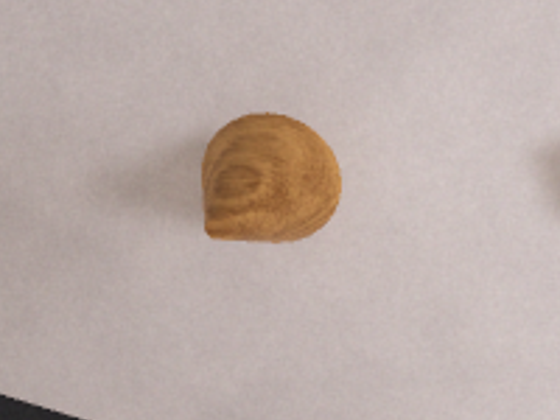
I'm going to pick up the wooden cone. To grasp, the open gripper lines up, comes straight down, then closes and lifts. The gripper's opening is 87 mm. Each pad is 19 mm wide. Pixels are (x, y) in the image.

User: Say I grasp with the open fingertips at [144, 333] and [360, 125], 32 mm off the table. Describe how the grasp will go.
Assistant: It's held firmly, and lifts cleanly.
